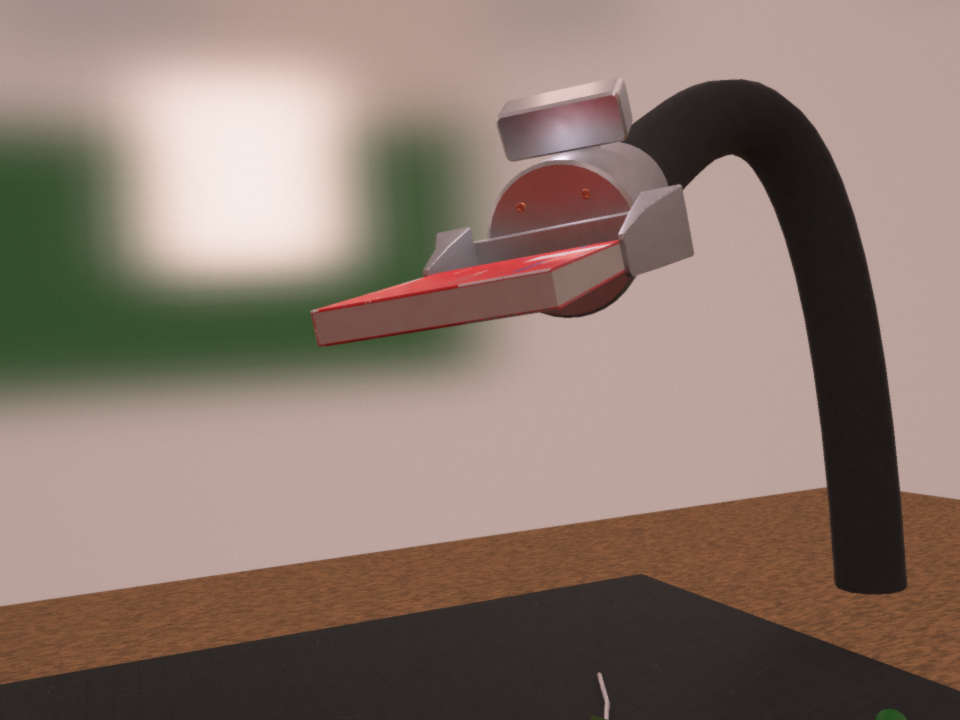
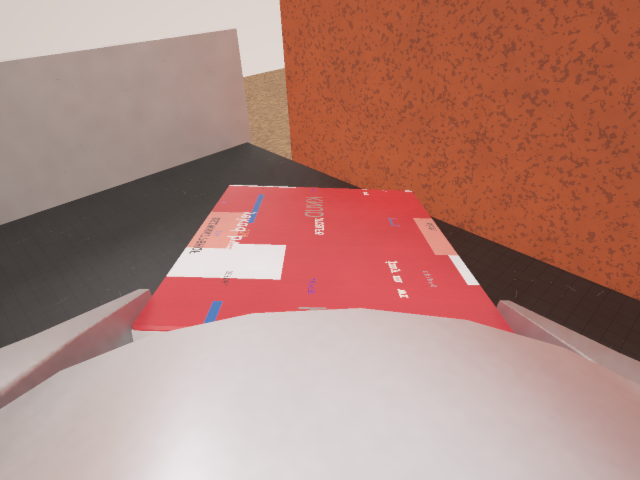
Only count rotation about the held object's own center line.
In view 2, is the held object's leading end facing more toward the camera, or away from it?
Away
